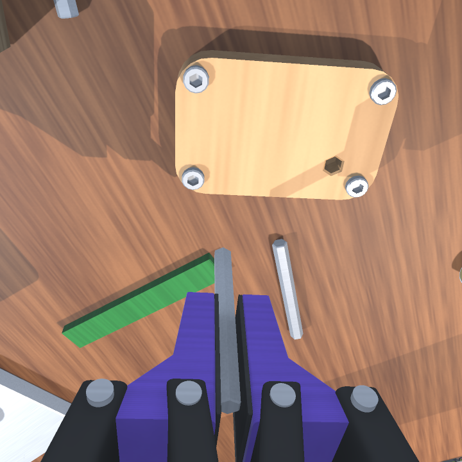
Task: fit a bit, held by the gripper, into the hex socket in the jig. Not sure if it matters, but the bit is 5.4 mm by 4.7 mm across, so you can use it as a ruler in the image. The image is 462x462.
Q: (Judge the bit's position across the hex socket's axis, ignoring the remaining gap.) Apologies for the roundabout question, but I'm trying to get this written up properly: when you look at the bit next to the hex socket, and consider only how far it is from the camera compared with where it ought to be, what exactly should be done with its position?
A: Move it closer to the camera

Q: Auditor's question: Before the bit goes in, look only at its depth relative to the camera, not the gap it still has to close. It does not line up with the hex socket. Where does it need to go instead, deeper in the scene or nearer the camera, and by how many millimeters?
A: Nearer the camera, 10.3 mm
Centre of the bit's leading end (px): x=222, y=253
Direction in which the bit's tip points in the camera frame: [-0.04, -0.57, 0.82]
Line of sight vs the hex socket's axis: 30.3°

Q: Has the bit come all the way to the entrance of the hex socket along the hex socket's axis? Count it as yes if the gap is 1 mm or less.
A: No
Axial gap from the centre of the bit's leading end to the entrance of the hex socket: 16.2 mm
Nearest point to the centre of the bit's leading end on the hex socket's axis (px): x=347, y=192
